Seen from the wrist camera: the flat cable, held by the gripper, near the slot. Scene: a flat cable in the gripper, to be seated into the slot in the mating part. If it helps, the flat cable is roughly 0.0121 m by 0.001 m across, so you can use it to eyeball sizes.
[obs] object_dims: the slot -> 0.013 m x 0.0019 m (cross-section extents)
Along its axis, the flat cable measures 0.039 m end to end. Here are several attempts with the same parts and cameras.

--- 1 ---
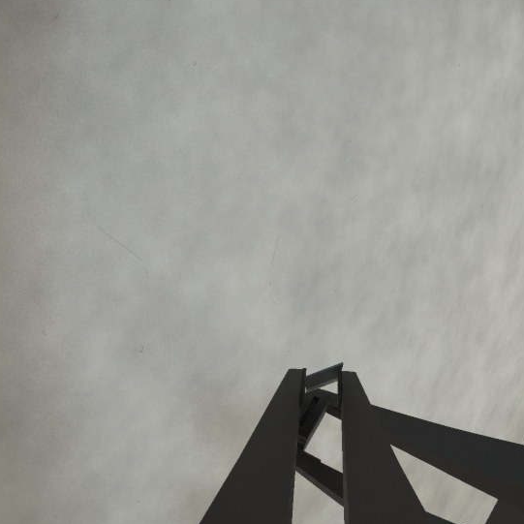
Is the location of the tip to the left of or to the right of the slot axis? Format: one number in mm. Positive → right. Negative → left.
1.7
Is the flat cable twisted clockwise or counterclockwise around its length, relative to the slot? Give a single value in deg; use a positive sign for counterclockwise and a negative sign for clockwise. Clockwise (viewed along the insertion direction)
-40
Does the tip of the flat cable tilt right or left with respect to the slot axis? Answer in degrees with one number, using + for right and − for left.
2
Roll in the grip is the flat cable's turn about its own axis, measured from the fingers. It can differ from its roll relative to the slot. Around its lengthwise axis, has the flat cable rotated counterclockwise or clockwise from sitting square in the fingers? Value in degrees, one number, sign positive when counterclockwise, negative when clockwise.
24
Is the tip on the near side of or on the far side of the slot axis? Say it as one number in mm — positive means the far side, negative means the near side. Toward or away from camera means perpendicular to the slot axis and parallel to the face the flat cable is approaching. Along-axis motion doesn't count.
8.6
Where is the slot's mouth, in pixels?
(308, 411)
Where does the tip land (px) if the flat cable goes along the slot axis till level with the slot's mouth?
(320, 391)

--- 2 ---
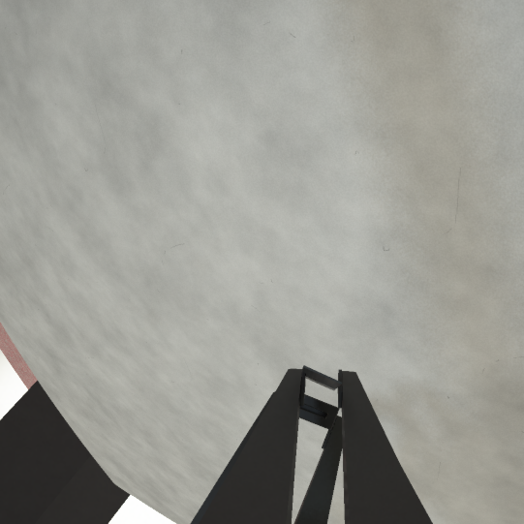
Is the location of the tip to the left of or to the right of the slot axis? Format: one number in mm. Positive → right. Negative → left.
2.7
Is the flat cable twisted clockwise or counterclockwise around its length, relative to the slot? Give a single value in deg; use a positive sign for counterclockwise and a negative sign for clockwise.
-2
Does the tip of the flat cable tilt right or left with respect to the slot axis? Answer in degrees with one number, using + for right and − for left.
1
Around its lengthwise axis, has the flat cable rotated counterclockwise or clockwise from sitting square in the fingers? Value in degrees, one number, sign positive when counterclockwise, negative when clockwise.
-22
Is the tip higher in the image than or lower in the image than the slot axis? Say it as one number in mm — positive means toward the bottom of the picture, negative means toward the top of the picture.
-9.4
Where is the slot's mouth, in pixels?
(310, 409)
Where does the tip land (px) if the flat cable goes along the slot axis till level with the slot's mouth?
(317, 384)

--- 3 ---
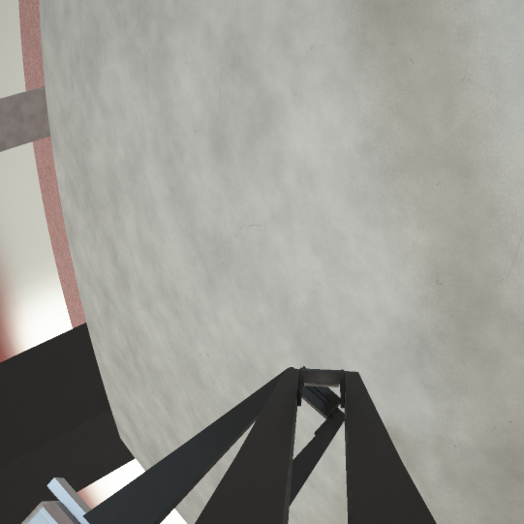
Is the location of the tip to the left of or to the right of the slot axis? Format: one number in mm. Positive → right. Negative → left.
2.3
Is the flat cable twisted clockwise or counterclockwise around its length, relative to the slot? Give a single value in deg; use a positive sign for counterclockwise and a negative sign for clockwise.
39
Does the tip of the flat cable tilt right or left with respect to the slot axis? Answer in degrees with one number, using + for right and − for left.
0
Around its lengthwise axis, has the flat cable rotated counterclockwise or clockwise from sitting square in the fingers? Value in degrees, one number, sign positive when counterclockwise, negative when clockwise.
0
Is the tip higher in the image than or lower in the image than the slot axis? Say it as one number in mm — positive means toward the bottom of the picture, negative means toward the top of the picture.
-0.3
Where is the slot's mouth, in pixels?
(315, 391)
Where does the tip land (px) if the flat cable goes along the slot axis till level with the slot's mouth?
(321, 390)

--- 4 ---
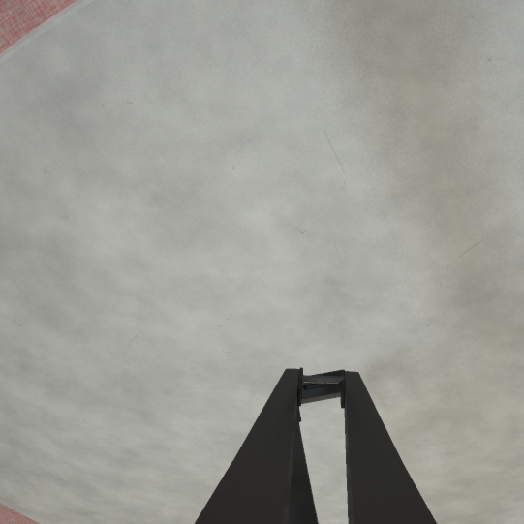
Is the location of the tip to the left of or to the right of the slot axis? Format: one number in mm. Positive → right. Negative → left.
0.4
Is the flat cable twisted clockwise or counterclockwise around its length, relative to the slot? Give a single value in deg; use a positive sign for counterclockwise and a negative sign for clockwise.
-12
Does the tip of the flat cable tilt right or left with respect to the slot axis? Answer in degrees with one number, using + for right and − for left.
-1
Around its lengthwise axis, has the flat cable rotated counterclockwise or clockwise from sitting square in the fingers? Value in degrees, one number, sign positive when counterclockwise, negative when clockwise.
1
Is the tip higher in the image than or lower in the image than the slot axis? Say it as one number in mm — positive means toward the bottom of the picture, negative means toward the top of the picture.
1.7
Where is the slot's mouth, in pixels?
(319, 384)
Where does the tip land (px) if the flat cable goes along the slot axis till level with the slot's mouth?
(320, 389)

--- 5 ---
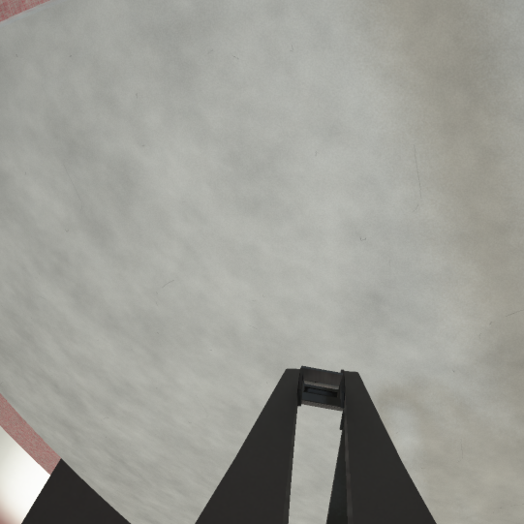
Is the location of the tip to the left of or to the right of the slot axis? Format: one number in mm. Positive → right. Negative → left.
0.2
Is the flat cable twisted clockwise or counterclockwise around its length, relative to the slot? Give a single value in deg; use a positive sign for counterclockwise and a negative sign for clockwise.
0
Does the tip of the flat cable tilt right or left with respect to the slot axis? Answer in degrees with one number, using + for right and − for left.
0
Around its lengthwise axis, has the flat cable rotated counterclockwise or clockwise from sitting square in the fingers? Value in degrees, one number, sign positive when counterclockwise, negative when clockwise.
-8
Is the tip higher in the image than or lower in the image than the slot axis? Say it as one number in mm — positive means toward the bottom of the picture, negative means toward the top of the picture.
-0.4
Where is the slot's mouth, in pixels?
(320, 391)
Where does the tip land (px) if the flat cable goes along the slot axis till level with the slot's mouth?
(321, 390)

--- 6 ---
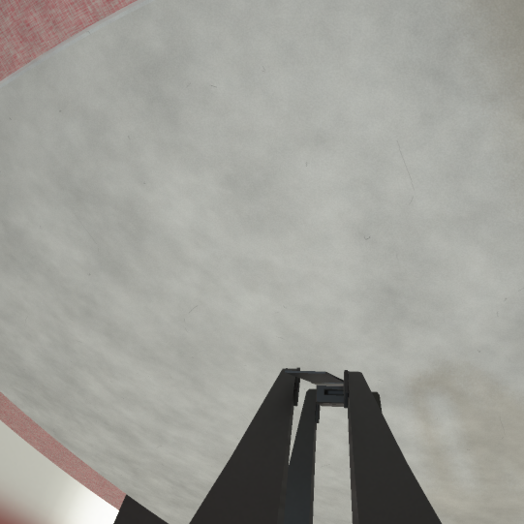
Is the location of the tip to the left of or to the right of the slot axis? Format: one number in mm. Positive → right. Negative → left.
0.1
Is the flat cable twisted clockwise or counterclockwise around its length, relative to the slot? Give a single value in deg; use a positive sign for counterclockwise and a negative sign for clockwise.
0
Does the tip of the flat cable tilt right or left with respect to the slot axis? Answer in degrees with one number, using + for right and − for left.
8
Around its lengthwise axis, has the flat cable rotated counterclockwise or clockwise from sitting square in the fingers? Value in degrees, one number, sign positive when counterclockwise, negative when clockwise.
0
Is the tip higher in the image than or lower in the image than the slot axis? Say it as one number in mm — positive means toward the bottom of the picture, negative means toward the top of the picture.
-0.2
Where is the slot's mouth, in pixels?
(340, 392)
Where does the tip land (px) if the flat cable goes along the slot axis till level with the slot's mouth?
(340, 391)

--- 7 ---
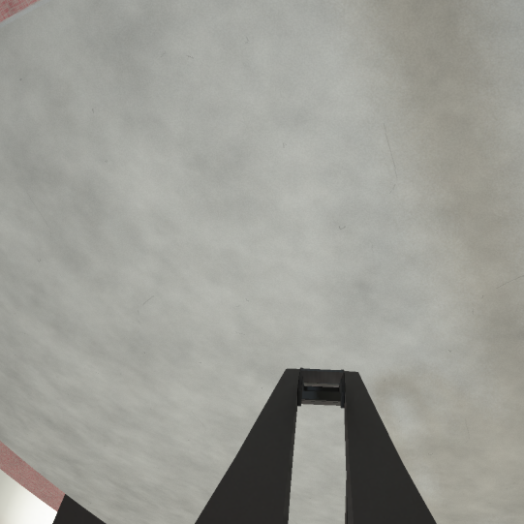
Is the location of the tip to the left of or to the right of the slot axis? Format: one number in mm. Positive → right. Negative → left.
0.0
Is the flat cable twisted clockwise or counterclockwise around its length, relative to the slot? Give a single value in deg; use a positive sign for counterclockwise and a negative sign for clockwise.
0
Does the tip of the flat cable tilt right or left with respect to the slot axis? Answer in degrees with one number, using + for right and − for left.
0
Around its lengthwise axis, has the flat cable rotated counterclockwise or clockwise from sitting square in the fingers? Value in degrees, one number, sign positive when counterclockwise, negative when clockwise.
0
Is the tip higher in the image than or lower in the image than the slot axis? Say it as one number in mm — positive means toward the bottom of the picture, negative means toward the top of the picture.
0.0
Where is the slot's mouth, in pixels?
(321, 388)
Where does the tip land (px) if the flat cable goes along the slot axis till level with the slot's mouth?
(321, 388)
